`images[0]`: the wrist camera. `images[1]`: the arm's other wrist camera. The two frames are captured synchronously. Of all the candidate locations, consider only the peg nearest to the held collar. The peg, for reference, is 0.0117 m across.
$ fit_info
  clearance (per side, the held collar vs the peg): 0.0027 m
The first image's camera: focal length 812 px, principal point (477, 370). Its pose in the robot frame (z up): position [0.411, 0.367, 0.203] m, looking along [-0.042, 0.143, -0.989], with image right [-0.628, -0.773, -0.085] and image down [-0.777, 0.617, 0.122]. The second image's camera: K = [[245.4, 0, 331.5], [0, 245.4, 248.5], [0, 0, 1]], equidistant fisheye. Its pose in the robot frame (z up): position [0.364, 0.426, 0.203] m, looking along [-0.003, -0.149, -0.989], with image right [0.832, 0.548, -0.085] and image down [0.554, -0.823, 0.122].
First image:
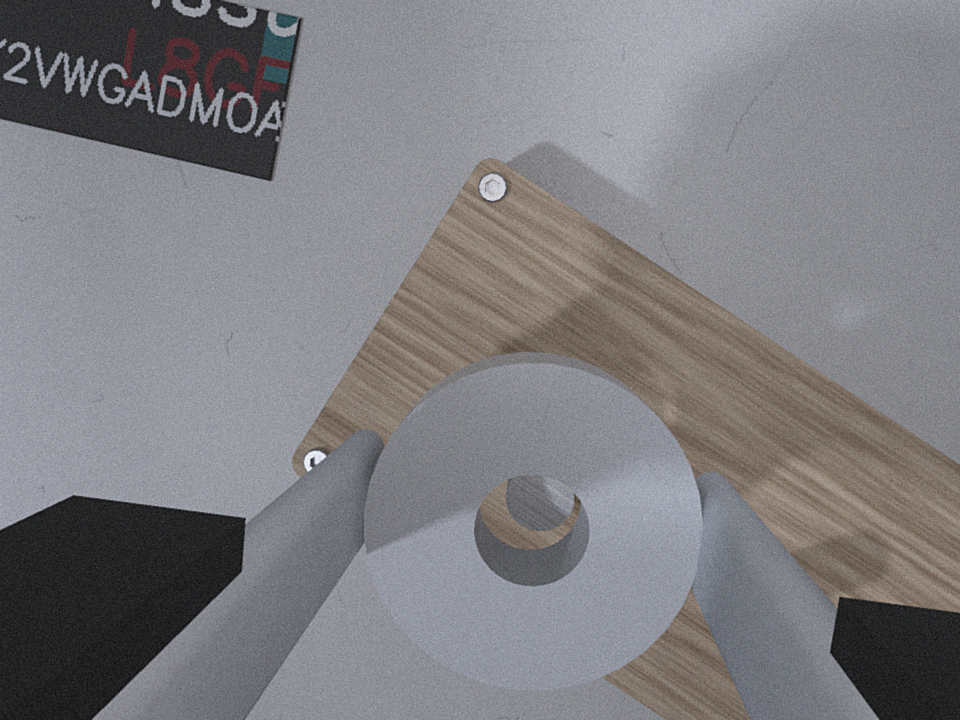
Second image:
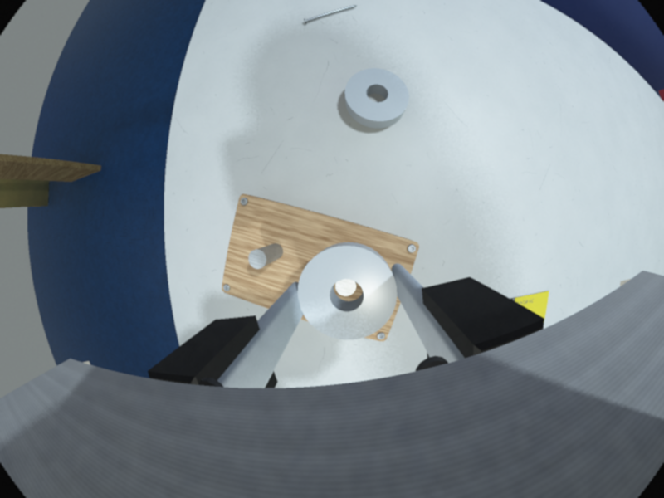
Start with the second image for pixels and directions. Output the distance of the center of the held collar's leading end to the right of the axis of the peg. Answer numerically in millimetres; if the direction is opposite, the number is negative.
1.6
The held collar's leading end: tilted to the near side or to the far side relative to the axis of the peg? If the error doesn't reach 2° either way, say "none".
none
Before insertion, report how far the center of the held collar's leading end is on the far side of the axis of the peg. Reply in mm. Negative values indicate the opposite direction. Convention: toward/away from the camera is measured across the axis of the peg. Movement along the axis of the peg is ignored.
-0.5
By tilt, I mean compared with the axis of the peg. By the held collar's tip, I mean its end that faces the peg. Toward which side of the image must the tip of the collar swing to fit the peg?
Left
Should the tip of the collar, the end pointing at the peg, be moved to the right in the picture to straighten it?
No
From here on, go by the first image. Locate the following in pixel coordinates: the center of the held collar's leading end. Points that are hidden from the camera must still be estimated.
(529, 500)
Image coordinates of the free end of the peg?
(539, 498)
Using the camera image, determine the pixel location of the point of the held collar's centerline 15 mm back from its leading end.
(531, 528)
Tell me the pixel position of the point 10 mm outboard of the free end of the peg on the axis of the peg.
(539, 515)
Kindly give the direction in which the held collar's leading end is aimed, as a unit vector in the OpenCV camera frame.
[0.04, -0.12, 0.99]
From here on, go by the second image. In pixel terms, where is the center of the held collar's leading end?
(348, 286)
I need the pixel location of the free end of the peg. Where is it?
(345, 286)
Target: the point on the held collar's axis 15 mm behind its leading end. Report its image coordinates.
(346, 295)
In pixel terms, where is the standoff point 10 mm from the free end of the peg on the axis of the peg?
(345, 291)
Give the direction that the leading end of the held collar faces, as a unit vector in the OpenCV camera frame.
[0.12, -0.13, 0.98]
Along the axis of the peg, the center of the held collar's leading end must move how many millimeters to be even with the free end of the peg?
2.2 mm
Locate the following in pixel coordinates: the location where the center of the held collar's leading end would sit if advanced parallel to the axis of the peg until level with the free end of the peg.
(348, 285)
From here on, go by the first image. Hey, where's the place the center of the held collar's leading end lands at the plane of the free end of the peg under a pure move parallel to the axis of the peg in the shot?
(529, 496)
